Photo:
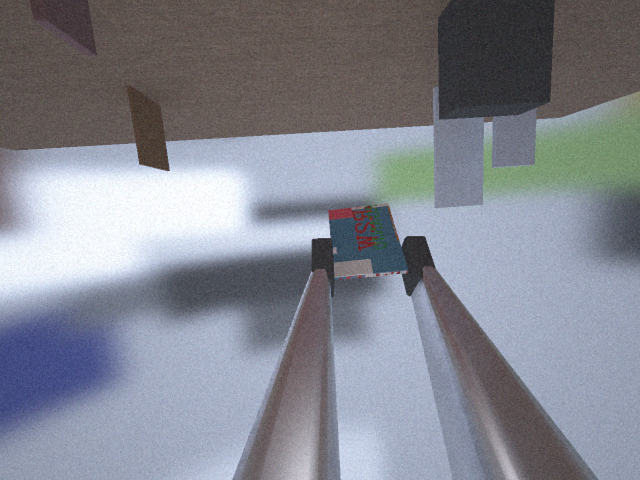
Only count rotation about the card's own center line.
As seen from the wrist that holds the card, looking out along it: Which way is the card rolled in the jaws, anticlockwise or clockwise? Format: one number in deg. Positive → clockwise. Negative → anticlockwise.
-6
